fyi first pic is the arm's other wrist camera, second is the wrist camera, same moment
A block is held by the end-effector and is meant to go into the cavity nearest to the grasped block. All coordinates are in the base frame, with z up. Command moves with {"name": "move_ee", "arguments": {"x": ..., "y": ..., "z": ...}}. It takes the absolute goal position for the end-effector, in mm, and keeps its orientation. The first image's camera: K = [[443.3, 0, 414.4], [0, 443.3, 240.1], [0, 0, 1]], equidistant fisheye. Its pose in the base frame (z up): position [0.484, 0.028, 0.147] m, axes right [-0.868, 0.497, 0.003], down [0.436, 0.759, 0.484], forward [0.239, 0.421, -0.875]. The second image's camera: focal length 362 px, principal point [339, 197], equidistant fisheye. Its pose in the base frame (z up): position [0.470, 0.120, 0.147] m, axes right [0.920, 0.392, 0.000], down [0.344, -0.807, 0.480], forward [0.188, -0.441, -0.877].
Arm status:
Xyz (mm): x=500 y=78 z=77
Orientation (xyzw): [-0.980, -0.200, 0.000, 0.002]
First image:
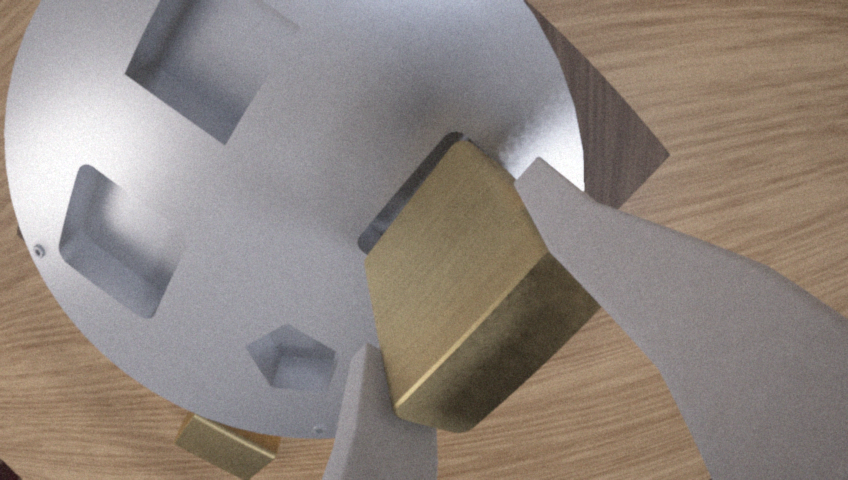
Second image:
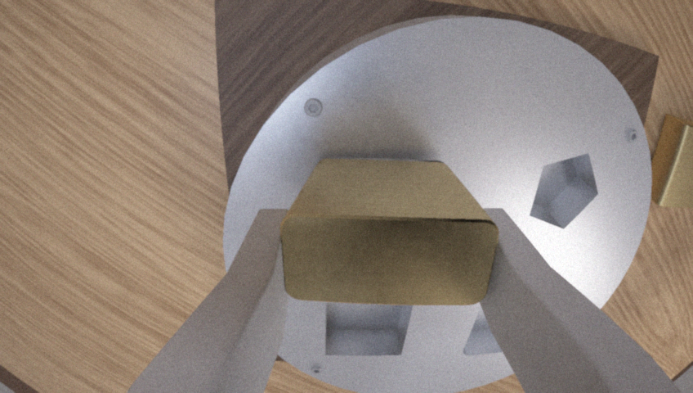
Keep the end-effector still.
{"name": "move_ee", "arguments": {"x": 500, "y": 78, "z": 77}}
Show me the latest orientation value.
[-0.980, -0.200, 0.000, 0.002]
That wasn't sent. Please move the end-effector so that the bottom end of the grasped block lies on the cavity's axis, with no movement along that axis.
{"name": "move_ee", "arguments": {"x": 501, "y": 77, "z": 77}}
